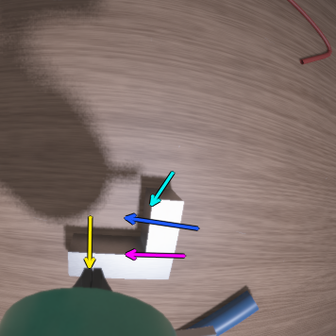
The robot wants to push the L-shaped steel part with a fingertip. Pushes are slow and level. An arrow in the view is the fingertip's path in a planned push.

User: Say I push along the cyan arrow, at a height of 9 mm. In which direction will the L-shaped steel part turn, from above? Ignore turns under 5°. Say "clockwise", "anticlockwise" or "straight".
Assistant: straight

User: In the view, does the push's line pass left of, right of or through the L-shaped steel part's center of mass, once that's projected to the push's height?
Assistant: Through it

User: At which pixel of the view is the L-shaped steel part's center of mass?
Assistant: (133, 244)

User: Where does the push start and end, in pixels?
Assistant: From (172, 172) to (151, 204)
